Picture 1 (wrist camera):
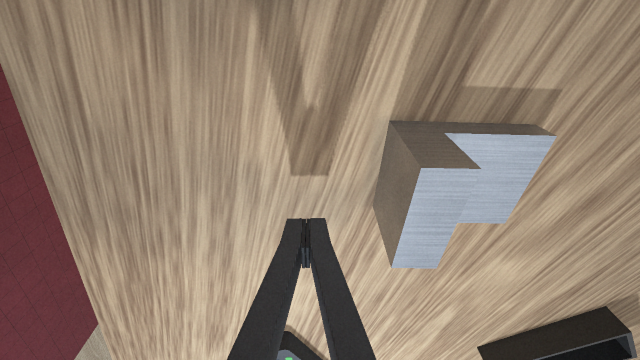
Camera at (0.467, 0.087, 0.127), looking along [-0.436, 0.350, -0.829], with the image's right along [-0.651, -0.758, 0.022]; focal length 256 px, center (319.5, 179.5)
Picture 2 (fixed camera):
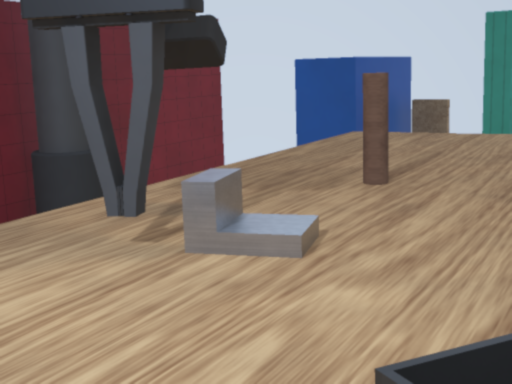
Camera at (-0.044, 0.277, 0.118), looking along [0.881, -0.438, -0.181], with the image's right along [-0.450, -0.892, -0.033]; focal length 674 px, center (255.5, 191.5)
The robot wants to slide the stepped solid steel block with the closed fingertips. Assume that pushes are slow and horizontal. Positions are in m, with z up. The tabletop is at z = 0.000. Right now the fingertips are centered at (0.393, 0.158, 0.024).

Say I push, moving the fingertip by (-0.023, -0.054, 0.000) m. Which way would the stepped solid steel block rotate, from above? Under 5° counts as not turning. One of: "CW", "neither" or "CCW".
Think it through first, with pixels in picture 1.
The push goes from (306, 228) to (413, 202).
In picture 1, it goes mostly right.
The center of mass is at (439, 185). Projected to the push's height, it's at (445, 193).
The push's line passes through the center of mass.
Pushing right, through the center of mass, slides it with almost no turn.
Answer: neither

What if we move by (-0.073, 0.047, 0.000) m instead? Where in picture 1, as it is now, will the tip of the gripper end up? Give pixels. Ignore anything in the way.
(326, 312)
